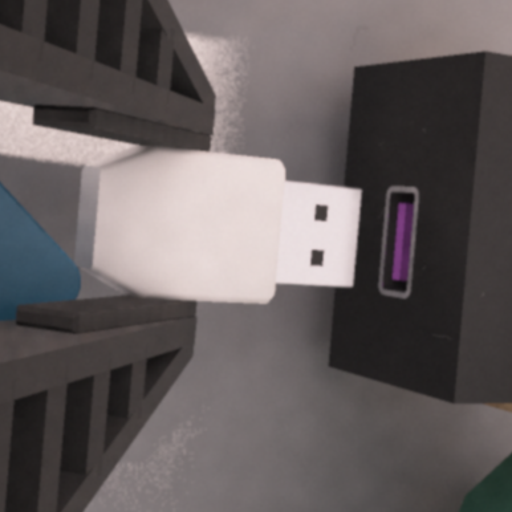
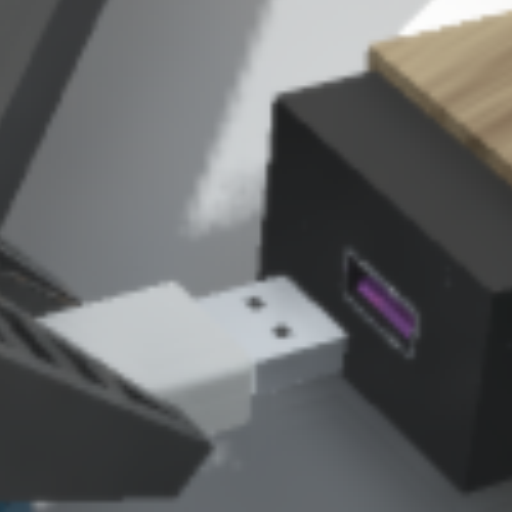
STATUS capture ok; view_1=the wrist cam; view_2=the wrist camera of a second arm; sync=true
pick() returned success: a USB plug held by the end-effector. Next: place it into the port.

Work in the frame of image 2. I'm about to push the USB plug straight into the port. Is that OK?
Yes. It's lined up and straight, so guide it straight in.
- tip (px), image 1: (347, 237)
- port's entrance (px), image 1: (398, 241)
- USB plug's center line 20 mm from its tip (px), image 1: (203, 226)
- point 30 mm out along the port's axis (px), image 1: (186, 226)
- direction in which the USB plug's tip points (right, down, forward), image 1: [0.89, 0.07, 0.45]
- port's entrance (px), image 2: (379, 303)
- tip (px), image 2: (314, 322)
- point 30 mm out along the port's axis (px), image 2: (124, 377)
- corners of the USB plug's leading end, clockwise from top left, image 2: (285, 273), (348, 335), (344, 371), (282, 309)
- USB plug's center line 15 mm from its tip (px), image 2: (186, 358)
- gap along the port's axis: 7.8 mm
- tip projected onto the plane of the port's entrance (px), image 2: (378, 303)
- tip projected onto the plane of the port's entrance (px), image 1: (398, 240)
